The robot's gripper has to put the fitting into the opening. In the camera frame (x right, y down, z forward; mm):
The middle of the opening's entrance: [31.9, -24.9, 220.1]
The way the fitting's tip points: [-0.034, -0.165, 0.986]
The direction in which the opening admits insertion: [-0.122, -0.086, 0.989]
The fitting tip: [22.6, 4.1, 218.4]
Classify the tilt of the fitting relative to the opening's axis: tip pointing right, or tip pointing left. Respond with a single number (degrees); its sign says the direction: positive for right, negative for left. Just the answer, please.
5
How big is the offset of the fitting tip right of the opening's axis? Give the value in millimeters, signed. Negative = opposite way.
-9.8
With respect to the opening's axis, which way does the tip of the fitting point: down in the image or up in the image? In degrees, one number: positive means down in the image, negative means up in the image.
-4
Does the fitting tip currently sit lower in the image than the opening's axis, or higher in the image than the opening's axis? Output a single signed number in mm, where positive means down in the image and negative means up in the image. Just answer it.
28.7
